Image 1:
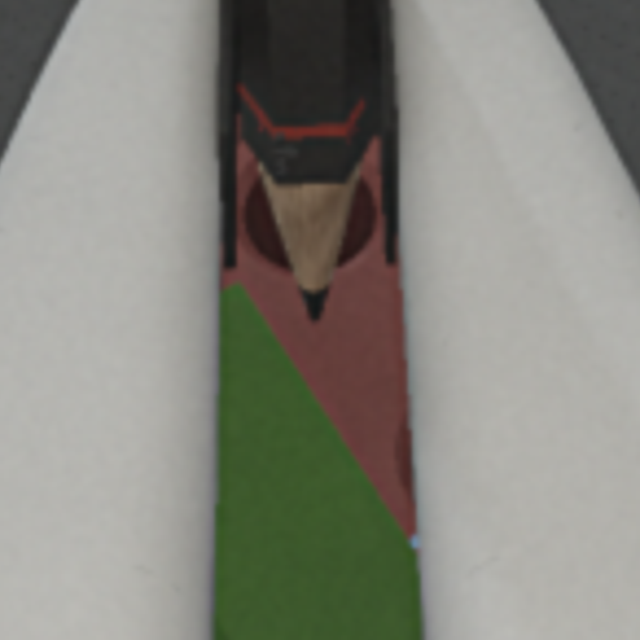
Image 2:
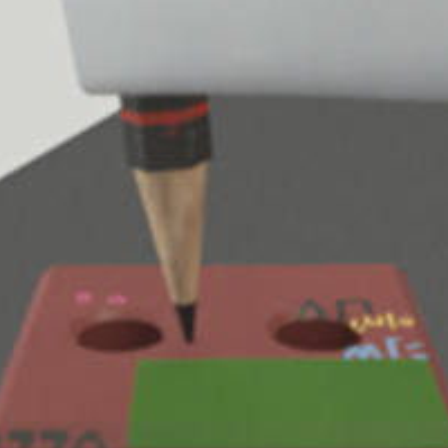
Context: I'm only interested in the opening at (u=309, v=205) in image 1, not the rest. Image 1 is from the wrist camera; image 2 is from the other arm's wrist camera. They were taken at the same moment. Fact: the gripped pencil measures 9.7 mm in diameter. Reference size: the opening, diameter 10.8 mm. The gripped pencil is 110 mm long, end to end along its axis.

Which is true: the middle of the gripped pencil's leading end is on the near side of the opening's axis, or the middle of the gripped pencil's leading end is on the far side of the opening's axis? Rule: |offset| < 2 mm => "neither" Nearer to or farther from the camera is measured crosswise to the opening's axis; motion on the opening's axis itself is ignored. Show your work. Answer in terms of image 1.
Image 1: leading end at (315, 316), opening at (309, 205)
Image 2: leading end at (189, 342), opening at (120, 329)
Let g be the gap along the axis, d the offset away from image 1's camera, and s the offset to the right in image 1
s ≈ 0.2 mm
In image 1 it looks -8.3 mm out along the axis: 0.51 g + 0.86 d = -8.3
In image 2 it looks -2.0 mm out along the axis: 0.91 g + 0.25 d + 0.34 s = -2.0
Solving: g = 0.5 mm, d = -9.9 mm
So: Near side
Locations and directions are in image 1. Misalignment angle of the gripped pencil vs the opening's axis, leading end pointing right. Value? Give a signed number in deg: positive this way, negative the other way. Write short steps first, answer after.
Leading end at (315, 316)
30 mm back along its center line: (307, 64)
If it were straight, that would be at (311, 97)
The difference has a component of 3.1 px left
At about 14.61 px/mm, that's 3.1 / 14.61 = 0.2 mm
Its tail end leans asin(0.2 / 30) = 0° that way
So: 0
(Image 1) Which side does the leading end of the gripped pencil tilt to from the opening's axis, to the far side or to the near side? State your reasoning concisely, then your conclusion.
Leading end at (315, 316)
30 mm back along its center line: (307, 64)
If it were straight, that would be at (311, 97)
The difference has a component of 34.6 px to the far side
At about 12.39 px/mm, that's 34.6 / 12.39 = 2.8 mm
Its tail end leans asin(2.8 / 30) = 5° that way, so its leading end points to the near side
So: Near side
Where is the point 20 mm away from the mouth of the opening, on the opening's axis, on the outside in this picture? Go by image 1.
(307, 63)
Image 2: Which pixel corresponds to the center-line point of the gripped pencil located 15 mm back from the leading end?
(176, 222)
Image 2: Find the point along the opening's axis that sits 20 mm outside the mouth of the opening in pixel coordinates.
(113, 173)
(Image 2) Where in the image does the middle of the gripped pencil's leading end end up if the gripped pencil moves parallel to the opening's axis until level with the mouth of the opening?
(189, 346)
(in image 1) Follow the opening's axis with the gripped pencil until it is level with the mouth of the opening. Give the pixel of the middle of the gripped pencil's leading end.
(315, 319)
